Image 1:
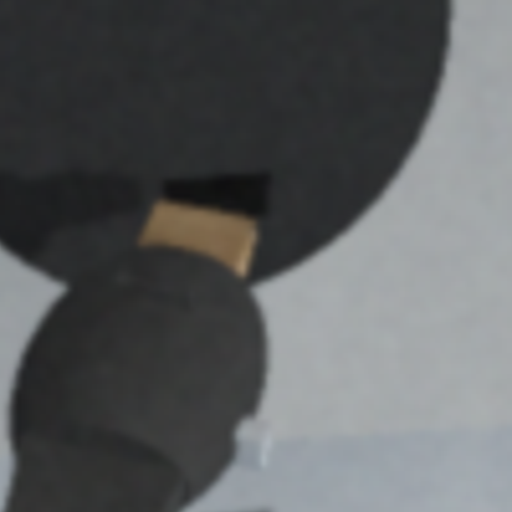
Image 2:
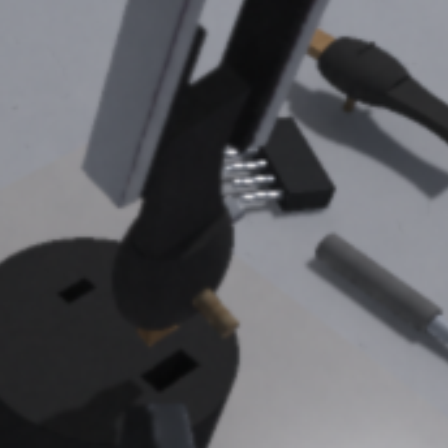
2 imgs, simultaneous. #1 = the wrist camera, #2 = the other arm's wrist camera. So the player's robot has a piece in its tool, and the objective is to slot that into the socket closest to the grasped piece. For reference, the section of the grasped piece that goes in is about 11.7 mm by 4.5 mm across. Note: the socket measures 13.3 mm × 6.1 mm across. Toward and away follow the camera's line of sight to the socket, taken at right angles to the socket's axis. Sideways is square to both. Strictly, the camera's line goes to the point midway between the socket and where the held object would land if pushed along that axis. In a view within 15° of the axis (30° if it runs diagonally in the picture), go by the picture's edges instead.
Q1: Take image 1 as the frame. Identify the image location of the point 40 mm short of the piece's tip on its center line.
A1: (111, 448)
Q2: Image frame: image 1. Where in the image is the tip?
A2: (204, 226)
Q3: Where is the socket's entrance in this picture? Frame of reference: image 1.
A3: (214, 200)
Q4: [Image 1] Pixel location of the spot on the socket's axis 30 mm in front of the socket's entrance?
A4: (242, 319)
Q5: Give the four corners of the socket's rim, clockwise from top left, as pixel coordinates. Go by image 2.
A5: (139, 375), (180, 348), (200, 365), (159, 392)
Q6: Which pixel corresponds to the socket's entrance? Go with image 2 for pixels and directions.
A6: (170, 370)
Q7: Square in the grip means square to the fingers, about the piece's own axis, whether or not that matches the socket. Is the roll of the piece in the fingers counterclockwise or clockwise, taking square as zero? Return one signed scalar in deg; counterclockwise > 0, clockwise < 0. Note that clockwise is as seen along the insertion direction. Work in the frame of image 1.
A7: 1
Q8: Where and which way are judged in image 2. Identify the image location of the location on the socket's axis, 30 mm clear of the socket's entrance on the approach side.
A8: (200, 277)
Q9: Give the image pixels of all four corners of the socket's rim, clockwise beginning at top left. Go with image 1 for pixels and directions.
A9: (161, 180), (268, 172), (266, 218), (162, 226)
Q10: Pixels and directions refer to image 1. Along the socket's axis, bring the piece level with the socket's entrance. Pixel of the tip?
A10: (193, 175)
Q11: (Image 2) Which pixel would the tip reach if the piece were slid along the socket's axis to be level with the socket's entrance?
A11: (151, 366)
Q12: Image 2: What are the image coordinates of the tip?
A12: (164, 324)
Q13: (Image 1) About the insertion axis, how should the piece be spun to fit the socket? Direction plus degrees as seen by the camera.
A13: CCW 6°
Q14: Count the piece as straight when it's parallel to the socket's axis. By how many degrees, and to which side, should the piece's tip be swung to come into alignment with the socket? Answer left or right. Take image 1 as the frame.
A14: 20 degrees, left
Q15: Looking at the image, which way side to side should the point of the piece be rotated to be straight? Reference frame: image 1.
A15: Left
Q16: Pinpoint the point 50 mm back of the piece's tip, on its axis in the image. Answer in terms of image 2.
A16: (179, 207)
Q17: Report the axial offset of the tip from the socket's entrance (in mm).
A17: 14.1 mm
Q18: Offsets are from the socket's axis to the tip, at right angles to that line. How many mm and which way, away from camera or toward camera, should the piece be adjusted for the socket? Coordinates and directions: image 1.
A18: 3.9 mm away from the camera.
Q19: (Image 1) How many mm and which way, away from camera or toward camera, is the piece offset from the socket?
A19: 3.9 mm toward the camera.
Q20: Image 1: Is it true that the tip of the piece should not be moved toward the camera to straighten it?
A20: Yes
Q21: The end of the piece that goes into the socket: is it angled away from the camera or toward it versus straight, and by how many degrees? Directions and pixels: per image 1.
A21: Toward the camera, 3°
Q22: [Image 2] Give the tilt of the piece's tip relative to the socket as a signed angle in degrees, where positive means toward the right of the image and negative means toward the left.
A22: +4°
